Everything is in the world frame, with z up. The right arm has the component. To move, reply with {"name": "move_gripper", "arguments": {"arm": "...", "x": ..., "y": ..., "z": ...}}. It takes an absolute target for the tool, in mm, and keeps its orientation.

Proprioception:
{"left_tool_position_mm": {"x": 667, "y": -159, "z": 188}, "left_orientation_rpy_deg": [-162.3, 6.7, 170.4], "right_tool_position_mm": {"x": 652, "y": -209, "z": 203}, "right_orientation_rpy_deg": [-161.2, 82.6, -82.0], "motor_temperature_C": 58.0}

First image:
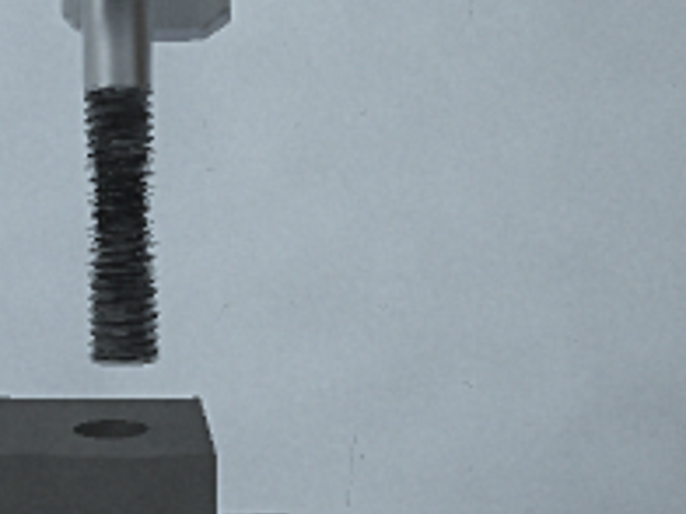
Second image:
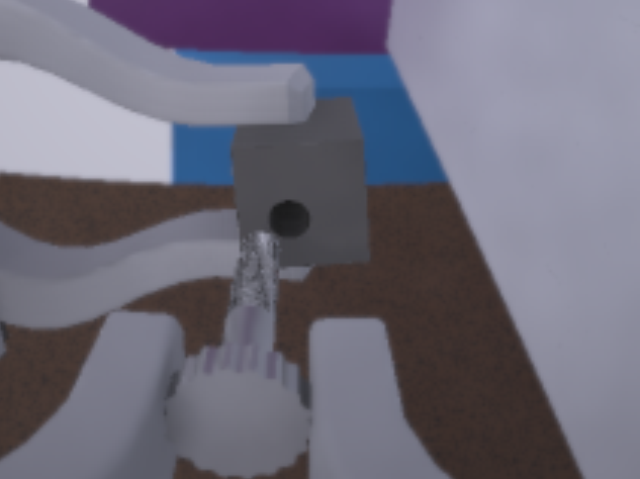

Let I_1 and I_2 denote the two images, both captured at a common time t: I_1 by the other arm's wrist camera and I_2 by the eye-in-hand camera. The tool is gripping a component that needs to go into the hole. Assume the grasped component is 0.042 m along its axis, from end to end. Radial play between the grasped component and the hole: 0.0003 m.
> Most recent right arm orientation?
[-161.2, 82.6, -82.0]
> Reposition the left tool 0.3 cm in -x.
{"name": "move_gripper", "arguments": {"arm": "left", "x": 664, "y": -159, "z": 188}}
